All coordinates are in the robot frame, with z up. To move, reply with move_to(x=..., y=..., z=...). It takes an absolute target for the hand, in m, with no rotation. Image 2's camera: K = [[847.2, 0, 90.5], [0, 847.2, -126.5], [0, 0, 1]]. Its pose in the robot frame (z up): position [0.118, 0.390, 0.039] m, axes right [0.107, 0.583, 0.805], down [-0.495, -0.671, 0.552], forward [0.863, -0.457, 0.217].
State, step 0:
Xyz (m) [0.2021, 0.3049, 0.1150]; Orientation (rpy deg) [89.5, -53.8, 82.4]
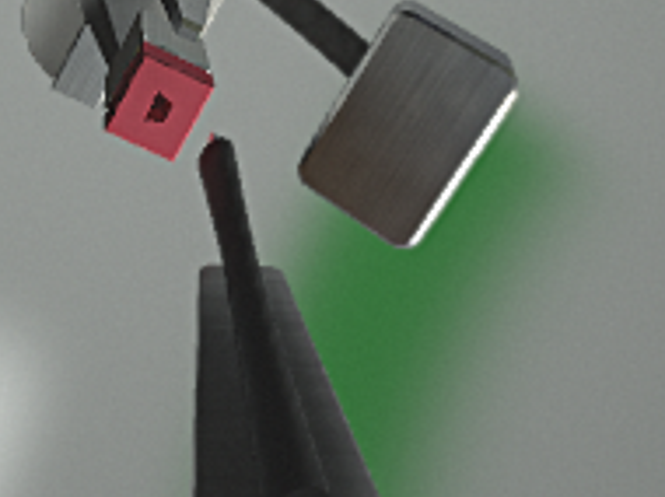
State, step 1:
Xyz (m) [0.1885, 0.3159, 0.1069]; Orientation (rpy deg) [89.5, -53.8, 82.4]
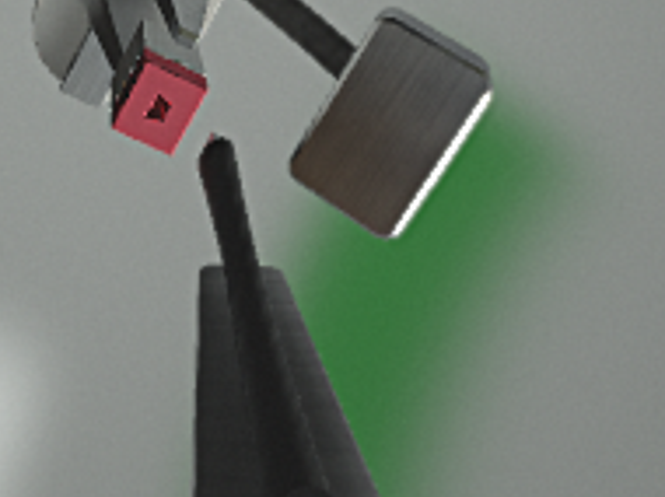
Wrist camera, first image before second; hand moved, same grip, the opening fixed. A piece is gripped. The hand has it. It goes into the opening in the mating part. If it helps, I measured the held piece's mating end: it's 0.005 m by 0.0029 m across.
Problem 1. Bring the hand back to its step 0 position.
move_to(x=0.2021, y=0.3049, z=0.1150)
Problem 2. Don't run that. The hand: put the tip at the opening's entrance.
move_to(x=0.2075, y=0.3007, z=0.1069)
